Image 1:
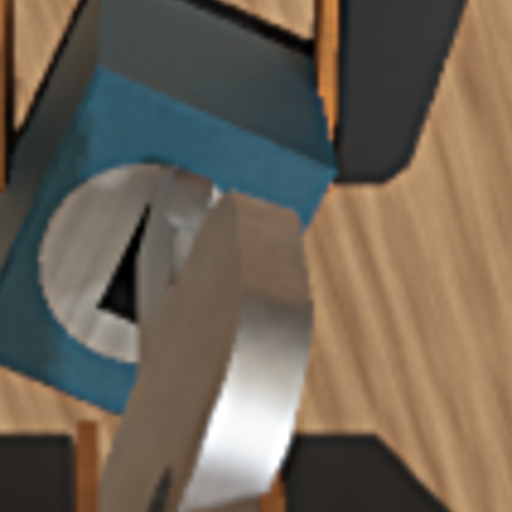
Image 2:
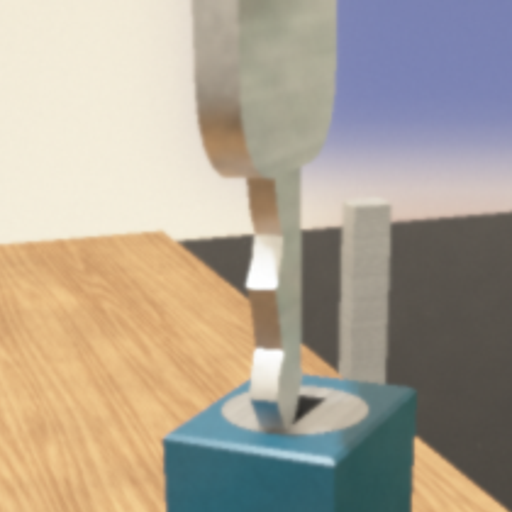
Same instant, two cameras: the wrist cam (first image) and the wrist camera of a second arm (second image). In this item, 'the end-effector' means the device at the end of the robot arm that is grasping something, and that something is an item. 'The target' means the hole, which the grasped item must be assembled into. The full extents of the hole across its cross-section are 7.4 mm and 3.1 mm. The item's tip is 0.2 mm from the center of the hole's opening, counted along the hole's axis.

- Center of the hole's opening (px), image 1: (146, 265)
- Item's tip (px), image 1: (174, 199)
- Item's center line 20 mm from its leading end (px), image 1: (182, 346)
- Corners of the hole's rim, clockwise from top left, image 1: (149, 201), (196, 222), (142, 327), (96, 307)
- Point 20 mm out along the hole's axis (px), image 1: (146, 407)
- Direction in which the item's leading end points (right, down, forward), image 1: [0.04, -0.47, 0.88]
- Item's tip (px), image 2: (276, 424)
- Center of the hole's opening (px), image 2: (294, 409)
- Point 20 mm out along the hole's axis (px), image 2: (295, 171)
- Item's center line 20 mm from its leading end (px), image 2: (272, 177)
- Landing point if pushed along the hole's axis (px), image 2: (276, 426)
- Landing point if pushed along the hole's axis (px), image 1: (174, 198)
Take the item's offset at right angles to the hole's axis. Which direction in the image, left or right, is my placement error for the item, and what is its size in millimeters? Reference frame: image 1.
Right, 2 mm
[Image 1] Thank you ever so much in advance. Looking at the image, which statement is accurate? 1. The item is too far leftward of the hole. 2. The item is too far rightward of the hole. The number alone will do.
2
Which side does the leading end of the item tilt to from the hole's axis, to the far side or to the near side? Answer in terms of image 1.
Near side
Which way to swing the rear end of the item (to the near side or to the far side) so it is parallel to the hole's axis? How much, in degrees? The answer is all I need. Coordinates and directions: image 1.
1.8° to the near side
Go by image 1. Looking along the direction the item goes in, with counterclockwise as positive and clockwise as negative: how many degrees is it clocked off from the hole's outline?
5.0°
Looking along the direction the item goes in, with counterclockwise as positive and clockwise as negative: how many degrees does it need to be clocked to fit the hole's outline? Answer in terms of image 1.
-5.0°
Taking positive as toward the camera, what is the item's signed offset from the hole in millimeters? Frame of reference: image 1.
+4 mm
